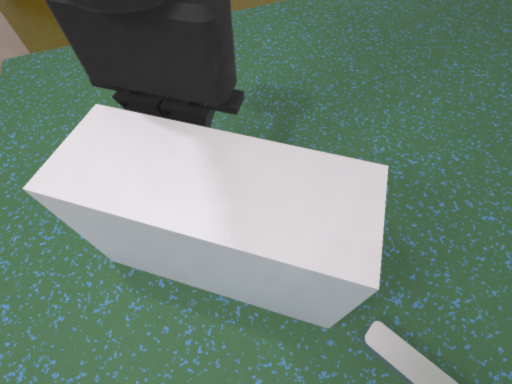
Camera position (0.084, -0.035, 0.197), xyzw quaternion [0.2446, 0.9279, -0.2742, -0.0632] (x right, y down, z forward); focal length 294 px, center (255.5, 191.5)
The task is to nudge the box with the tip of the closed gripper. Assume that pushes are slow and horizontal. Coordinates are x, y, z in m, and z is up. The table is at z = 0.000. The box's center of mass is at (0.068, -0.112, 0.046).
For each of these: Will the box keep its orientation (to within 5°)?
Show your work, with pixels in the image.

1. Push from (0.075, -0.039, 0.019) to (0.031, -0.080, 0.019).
Center of mass: (220, 224)
Path: (273, 363) to (299, 257)
Looking along the push, its line passes 0.048 m right of the center of mass.
Pushing on the right turns it counterclockwise.
Answer: No.
